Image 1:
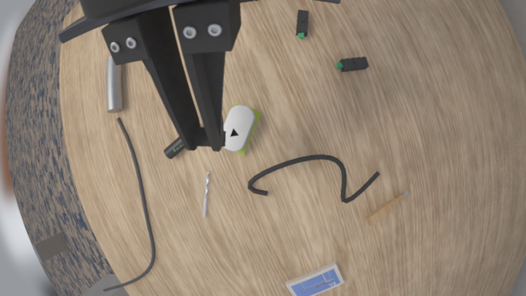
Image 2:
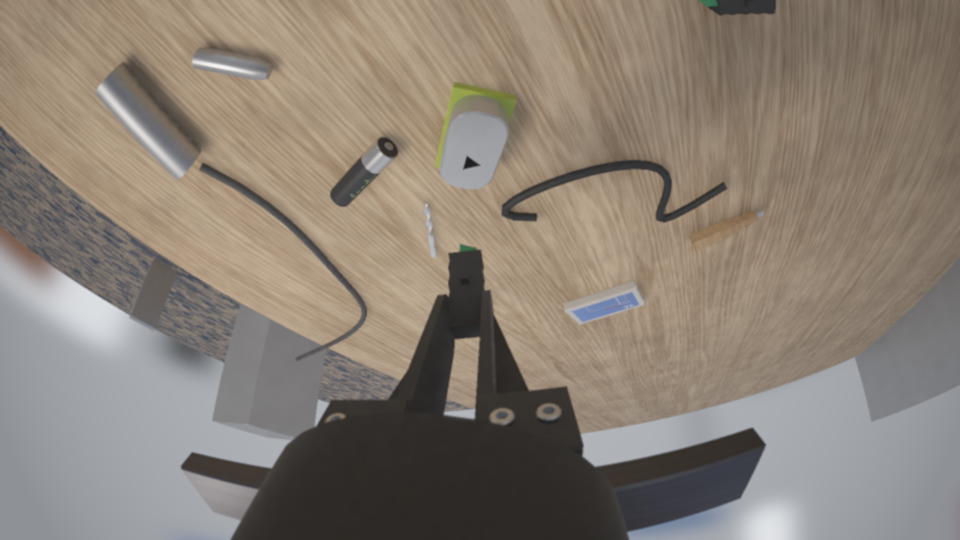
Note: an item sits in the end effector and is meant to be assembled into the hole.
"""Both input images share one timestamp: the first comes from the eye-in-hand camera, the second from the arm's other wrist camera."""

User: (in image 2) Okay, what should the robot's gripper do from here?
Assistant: Tilt the item's rear end 2 degrees to the left and 3 degrees further from the camera, pivoting on its tip. Roll it 20 degrees clockwise, as seen from its rear end. Move the item 1.0 mm to the right and 5.3 mm nearer to the camera. Then guide it straight in.
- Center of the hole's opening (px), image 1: [234, 133]
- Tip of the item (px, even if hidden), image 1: [218, 138]
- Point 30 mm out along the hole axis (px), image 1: [226, 132]
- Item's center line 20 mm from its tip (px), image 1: [211, 137]
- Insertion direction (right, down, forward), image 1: [0.06, -0.05, 1.00]
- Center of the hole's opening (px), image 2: [470, 163]
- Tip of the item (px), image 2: [466, 248]
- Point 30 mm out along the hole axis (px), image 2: [469, 209]
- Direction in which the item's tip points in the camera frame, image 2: [-0.05, -0.81, 0.59]
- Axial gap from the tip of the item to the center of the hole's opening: 46.6 mm
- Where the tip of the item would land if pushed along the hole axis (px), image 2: [467, 171]
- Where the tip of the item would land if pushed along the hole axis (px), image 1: [232, 138]
